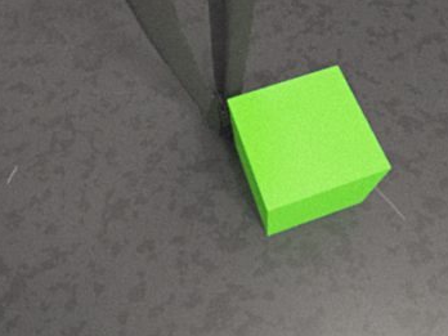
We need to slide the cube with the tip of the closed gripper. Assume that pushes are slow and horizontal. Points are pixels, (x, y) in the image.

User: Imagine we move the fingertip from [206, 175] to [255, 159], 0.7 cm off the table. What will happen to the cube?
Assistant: It slides, and turns clockwise by about 10° (seen from above).
